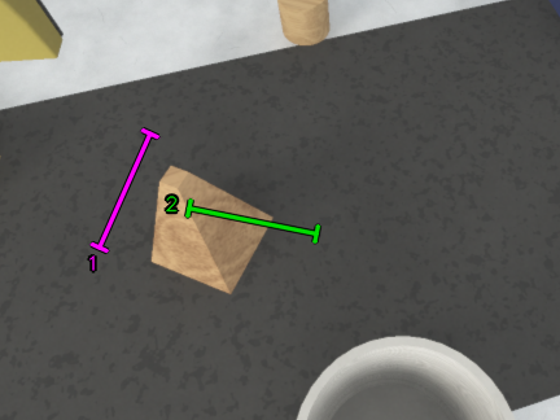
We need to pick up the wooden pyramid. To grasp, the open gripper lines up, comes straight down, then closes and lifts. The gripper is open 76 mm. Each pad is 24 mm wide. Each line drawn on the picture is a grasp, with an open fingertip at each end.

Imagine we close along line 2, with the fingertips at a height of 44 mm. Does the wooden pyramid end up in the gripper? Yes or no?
No
